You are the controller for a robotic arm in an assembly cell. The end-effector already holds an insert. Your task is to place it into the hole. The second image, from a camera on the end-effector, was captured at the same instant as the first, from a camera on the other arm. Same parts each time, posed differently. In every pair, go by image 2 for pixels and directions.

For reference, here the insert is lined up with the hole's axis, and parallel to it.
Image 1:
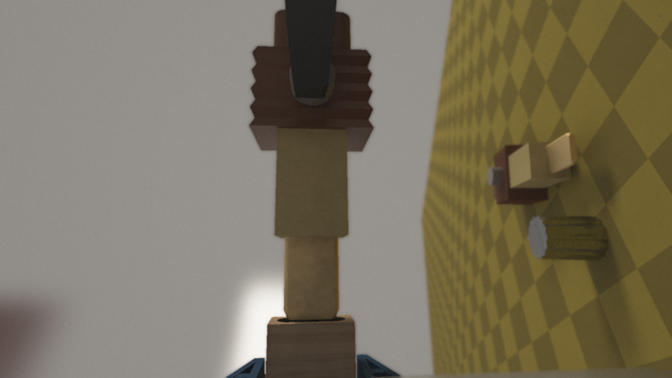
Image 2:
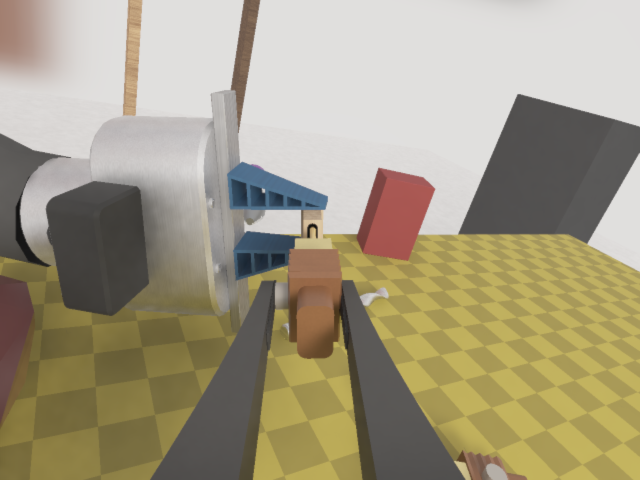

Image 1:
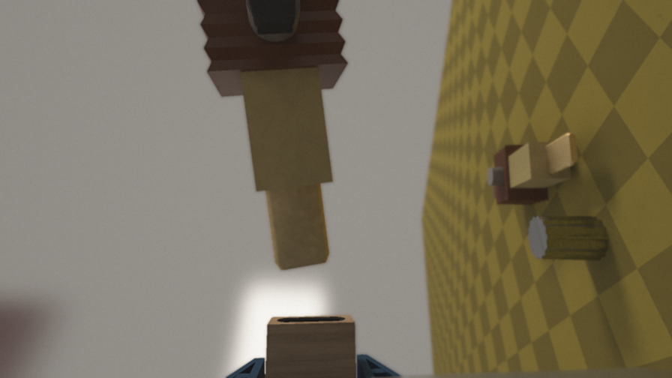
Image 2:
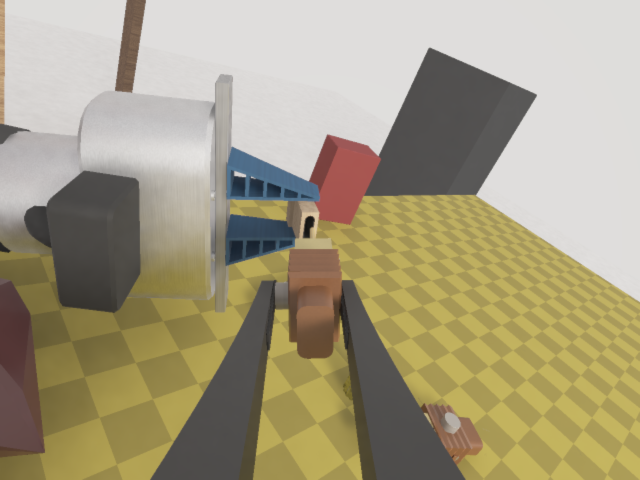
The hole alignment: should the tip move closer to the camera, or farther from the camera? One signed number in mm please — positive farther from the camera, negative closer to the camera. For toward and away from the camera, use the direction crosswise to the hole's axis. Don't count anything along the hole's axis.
+2

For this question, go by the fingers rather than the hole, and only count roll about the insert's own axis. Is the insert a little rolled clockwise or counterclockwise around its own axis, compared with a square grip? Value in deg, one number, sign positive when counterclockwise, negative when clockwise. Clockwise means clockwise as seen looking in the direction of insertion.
0.0

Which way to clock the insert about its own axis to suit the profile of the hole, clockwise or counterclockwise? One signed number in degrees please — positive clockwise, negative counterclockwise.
+5.8

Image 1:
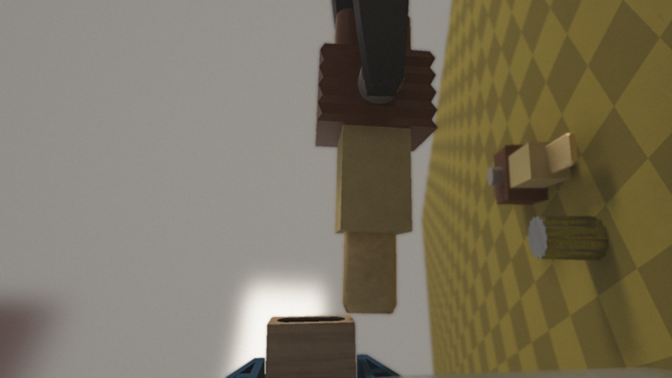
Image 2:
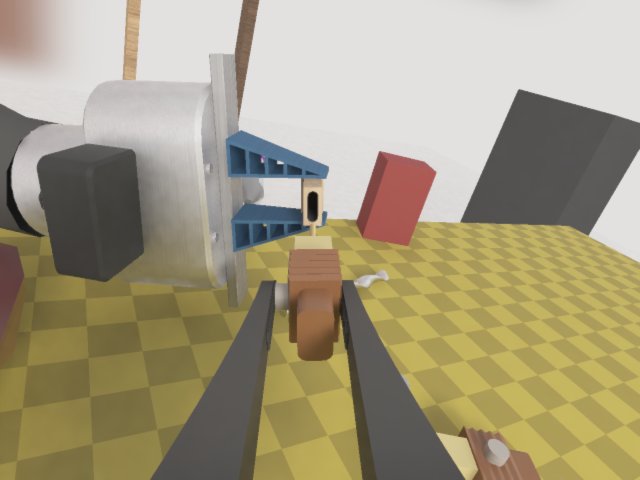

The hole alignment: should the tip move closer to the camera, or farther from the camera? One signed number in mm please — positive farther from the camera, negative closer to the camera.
-13

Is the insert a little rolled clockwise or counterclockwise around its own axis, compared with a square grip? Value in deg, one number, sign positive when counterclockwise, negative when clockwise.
0.0

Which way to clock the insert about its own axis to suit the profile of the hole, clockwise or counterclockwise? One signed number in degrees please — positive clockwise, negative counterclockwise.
+0.6

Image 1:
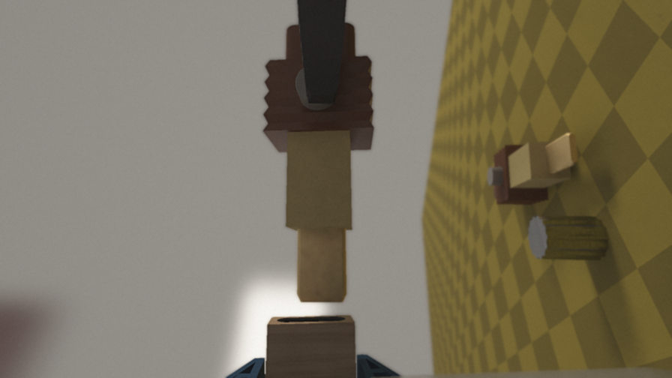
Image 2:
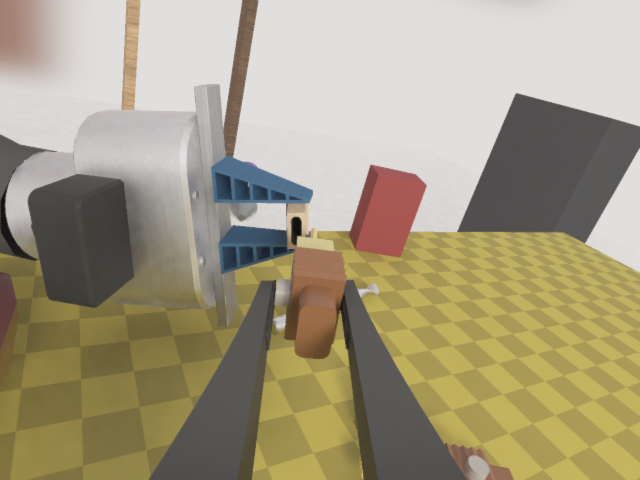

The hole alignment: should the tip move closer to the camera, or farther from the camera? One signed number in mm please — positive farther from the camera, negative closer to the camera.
-2

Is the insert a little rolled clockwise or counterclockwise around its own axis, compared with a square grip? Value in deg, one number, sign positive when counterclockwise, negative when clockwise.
-7.6

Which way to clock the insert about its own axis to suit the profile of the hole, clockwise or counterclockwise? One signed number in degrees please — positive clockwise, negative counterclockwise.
-7.6

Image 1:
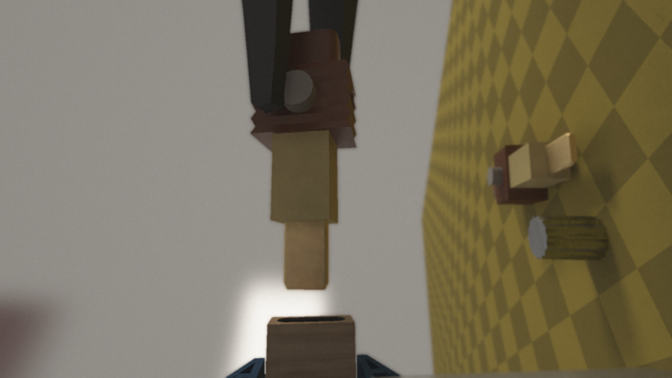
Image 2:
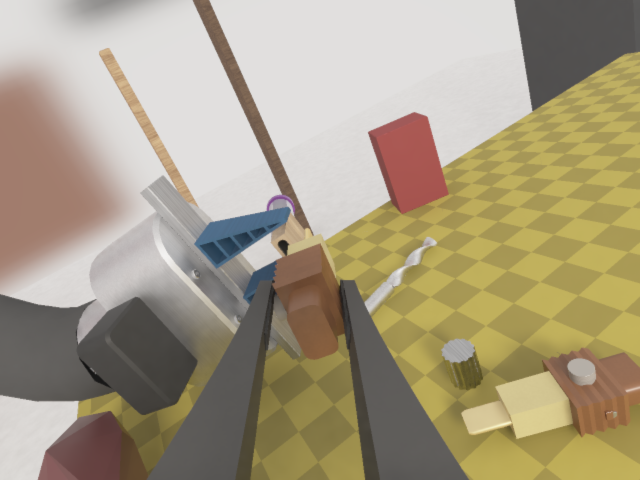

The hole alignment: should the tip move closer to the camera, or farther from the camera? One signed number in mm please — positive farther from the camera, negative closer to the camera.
+10

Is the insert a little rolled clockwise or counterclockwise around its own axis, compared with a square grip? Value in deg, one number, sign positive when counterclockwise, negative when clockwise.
+22.4

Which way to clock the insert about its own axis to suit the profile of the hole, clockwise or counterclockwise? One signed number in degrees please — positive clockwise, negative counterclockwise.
-13.1
